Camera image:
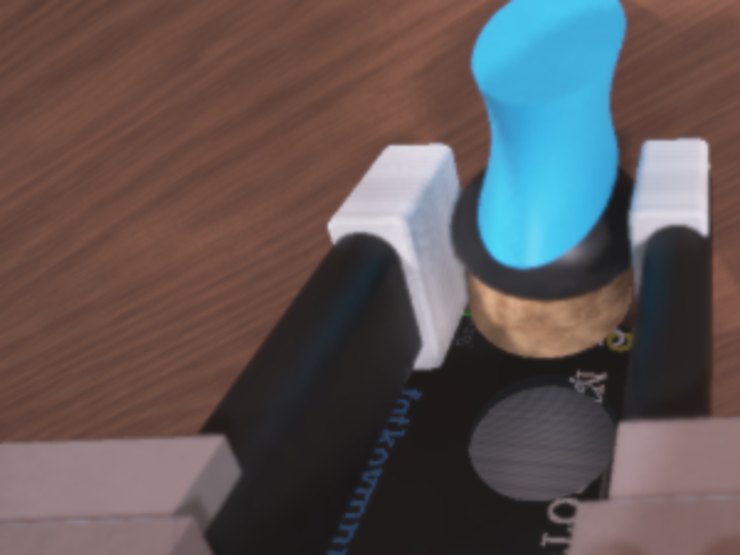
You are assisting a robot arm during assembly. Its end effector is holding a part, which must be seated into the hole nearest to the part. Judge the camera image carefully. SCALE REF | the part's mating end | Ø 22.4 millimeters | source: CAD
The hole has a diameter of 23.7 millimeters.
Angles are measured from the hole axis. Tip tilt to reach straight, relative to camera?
2° away from the camera.

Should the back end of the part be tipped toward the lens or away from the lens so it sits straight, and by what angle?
Toward the lens, 2°

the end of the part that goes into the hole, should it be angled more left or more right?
left
